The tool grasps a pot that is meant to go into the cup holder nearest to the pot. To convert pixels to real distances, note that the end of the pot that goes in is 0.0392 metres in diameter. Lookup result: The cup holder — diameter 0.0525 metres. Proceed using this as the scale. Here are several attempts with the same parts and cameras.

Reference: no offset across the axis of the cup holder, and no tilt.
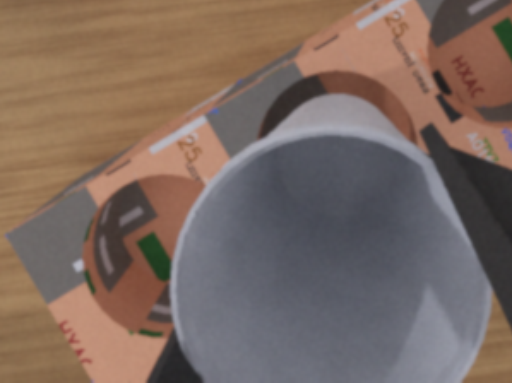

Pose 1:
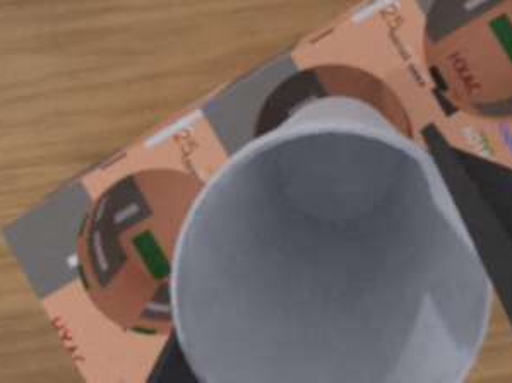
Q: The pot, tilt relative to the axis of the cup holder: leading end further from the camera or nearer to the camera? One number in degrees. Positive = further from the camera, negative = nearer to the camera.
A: 0
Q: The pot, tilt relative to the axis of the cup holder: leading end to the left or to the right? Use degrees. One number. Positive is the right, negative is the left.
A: 0
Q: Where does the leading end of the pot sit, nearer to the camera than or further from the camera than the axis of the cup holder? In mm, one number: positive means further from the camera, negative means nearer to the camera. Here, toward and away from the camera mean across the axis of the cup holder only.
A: 3.0

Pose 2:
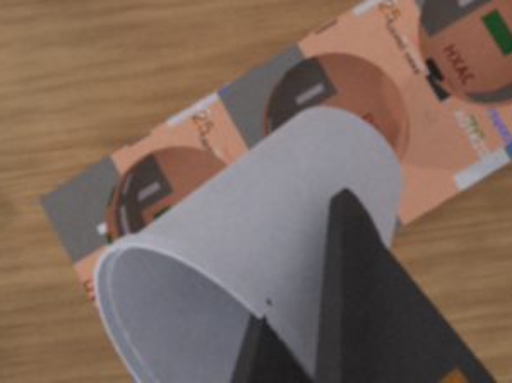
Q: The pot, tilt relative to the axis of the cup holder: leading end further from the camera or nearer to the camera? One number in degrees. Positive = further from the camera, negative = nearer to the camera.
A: -25
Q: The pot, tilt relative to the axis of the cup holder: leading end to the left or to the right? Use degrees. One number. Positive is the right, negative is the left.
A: 20
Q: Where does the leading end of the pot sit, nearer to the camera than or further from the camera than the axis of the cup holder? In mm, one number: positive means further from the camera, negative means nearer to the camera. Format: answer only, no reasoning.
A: 3.5

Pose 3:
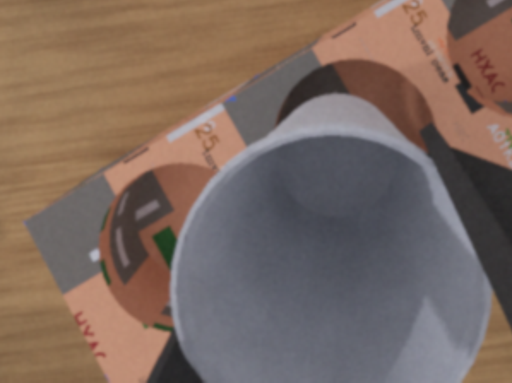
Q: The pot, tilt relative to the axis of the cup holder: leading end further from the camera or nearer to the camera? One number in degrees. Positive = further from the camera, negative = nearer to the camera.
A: -2
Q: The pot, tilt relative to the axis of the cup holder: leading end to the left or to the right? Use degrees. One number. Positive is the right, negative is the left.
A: -2
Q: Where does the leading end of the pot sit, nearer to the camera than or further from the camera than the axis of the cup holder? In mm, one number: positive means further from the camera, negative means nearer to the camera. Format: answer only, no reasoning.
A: 4.5

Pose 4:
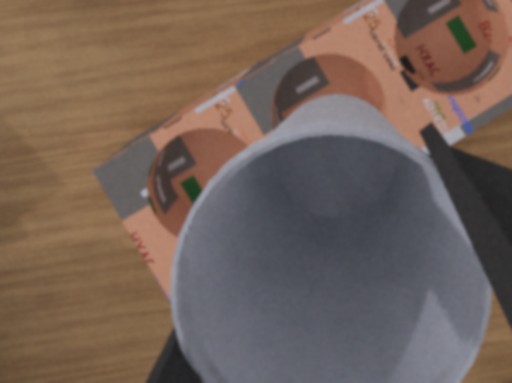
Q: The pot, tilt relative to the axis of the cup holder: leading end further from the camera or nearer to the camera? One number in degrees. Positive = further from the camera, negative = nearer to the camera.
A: 0
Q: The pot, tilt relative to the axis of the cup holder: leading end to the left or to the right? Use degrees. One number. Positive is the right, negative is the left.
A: 0
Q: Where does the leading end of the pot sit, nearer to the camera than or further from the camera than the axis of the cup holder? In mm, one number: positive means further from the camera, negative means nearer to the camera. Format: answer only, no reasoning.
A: -4.7

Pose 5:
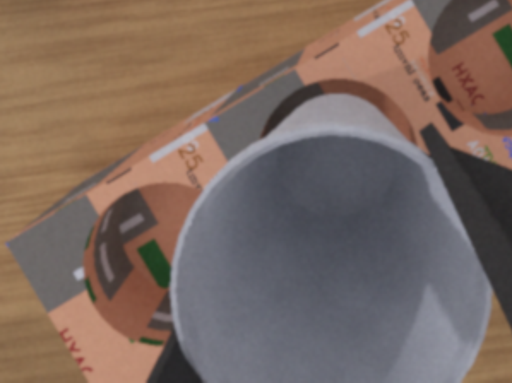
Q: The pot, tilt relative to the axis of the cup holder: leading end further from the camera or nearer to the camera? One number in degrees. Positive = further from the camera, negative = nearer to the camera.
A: 0
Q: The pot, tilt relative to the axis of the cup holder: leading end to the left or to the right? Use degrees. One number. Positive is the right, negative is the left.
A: 0
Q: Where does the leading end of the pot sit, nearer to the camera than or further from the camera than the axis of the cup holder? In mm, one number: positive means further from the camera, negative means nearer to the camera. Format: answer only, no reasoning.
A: -2.7

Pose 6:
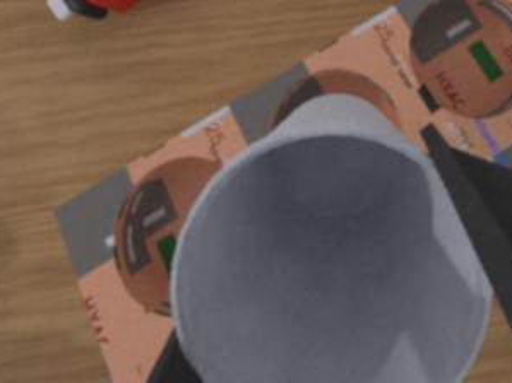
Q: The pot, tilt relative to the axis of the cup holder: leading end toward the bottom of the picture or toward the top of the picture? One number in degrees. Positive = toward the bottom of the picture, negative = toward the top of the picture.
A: -16
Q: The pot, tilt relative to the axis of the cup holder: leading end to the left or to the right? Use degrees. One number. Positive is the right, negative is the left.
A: -3
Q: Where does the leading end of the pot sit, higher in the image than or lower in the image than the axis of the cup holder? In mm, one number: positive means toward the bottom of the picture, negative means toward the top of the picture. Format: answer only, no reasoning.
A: 3.3
